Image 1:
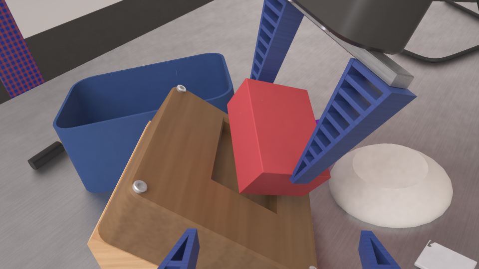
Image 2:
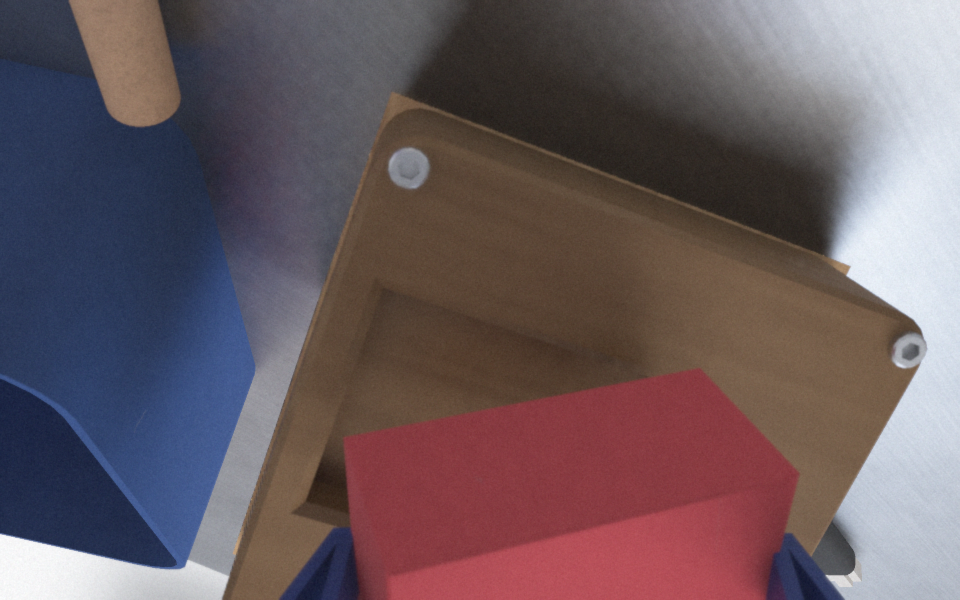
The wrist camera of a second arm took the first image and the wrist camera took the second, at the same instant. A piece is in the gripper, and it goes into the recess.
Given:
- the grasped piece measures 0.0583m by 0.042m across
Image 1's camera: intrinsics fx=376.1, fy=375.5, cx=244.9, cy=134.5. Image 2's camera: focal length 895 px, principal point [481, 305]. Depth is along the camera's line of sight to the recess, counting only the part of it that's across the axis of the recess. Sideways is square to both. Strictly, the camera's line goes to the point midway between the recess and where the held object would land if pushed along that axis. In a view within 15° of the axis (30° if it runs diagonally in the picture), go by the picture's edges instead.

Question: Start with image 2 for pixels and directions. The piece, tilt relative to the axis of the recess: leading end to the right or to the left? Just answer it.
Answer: left
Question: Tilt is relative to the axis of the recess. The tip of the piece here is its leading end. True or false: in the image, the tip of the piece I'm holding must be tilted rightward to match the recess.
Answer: True
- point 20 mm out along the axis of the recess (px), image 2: [513, 513]
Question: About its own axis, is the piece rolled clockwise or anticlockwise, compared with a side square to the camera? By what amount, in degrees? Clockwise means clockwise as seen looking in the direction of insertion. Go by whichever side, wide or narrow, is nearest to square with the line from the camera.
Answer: clockwise, 23 deg
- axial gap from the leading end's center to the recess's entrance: 15 mm
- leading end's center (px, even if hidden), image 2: [526, 501]
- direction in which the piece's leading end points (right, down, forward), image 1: [-0.43, 0.50, 0.75]
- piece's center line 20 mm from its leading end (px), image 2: [574, 591]
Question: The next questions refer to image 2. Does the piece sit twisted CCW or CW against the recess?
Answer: It sits twisted 23° CCW.
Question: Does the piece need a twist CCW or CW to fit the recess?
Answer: It needs a 23° twist CW.
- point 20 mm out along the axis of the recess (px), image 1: [269, 141]
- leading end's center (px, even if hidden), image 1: [264, 149]
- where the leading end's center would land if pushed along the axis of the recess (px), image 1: [250, 165]
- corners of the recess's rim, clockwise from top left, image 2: [383, 290], [702, 398], [605, 593], [303, 507]
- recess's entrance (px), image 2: [502, 453]
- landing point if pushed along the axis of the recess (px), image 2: [516, 457]
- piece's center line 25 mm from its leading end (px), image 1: [285, 128]
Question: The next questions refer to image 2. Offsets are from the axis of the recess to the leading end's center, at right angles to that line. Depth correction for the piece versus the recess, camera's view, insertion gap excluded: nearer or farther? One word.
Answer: nearer
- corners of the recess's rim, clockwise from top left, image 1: [225, 119], [277, 149], [279, 212], [214, 178]
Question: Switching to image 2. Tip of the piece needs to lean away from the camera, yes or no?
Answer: Yes
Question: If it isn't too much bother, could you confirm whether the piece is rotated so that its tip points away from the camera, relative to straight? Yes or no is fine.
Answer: No
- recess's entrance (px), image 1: [250, 162]
